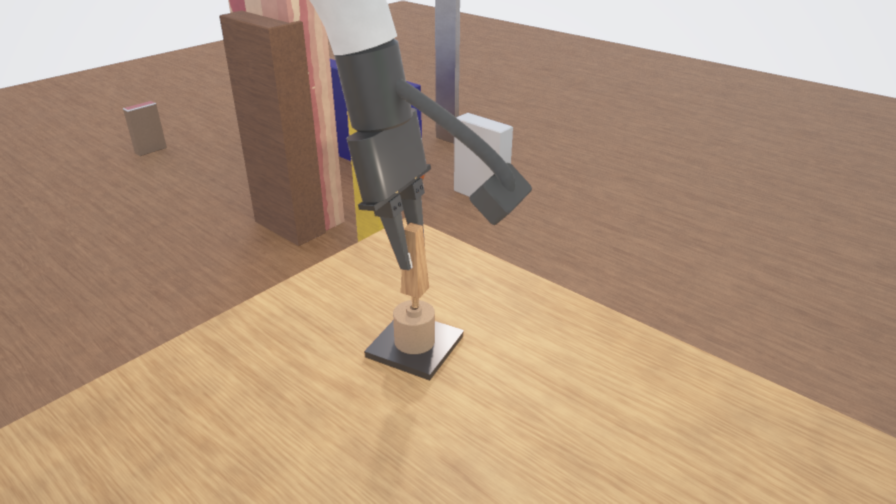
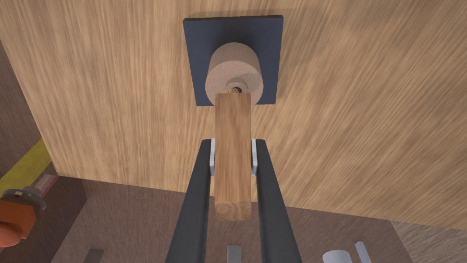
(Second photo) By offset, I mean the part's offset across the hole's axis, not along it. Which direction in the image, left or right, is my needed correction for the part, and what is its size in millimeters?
Right, 2.2 mm
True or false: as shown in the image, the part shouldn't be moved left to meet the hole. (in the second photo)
True
